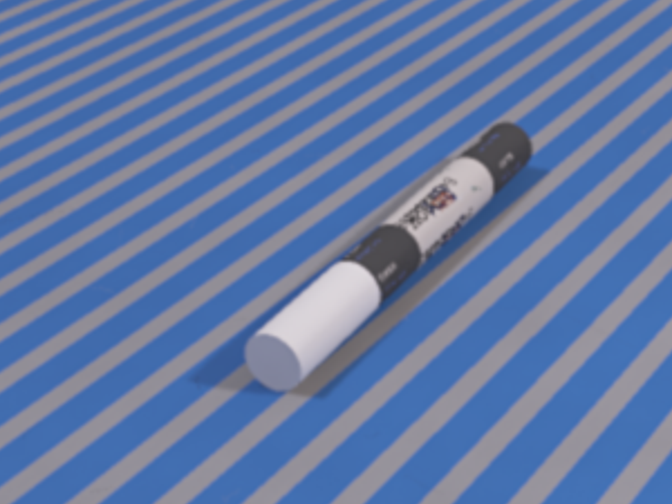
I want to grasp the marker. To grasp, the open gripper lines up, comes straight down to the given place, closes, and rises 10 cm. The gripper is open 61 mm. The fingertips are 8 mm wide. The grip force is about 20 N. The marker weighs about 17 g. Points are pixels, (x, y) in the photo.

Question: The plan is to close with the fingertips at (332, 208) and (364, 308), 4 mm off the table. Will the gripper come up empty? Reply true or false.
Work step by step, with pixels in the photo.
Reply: Way in: a finger hits the marker at (349, 271).
Answer: true
